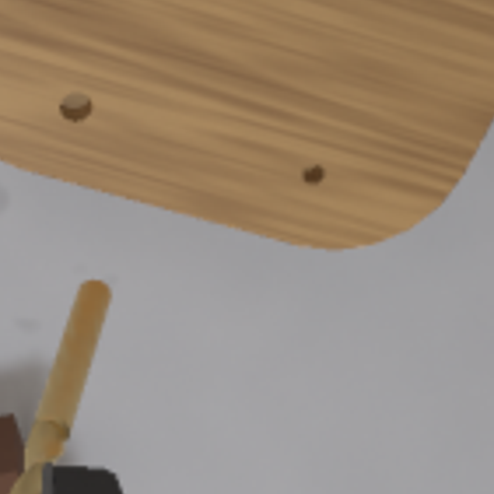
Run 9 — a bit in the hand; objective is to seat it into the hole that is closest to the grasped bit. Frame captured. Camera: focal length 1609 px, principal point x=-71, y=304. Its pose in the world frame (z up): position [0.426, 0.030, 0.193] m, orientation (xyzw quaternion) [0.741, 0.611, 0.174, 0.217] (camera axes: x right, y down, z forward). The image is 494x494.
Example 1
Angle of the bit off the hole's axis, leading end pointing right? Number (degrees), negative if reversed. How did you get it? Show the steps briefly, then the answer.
Leading end at x=95, y=292
30 mm back along its center line: x=39, y=467
If it were straight, that would be at x=122, y=473
The difference has a component of 81.0 px left
At about 11.45 px/mm, that's 81.0 / 11.45 = 7.1 mm
Its tail end leans asin(7.1 / 30) = 14° that way, so its leading end points right
So: 14
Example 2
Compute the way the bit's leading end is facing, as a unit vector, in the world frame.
[0.05, 0.24, -0.97]
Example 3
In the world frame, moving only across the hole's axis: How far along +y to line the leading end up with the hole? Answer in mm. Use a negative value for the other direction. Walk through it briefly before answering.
Move right ≈ 1.0 mm, along [0.01, 1.00, 0.00]
Move to the far side ≈ -4.5 mm, along [1.00, -0.01, 0.00]
y: 1.0 × 1.0 + -4.5 × -0.01 = 1.0 mm
So: 1.0
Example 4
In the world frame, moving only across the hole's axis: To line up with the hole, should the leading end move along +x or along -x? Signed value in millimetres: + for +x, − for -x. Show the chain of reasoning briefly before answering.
Move right ≈ 1.0 mm, along [0.01, 1.00, 0.00]
Move to the far side ≈ -4.5 mm, along [1.00, -0.01, 0.00]
x: 1.0 × 0.01 + -4.5 × 1.0 = -4.5 mm
So: -4.5
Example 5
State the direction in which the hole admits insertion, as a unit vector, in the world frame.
[0.00, 0.00, -1.00]
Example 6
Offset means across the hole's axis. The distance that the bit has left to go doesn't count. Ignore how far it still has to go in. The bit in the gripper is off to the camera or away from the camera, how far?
Away from the camera, 4.5 mm.
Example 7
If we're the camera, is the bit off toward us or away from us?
away from us
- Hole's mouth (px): x=76, y=107
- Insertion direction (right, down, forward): [0.01, -0.53, 0.85]
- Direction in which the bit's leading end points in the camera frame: [0.25, -0.52, 0.82]
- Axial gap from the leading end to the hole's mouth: 34.5 mm
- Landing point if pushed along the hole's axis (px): x=72, y=142
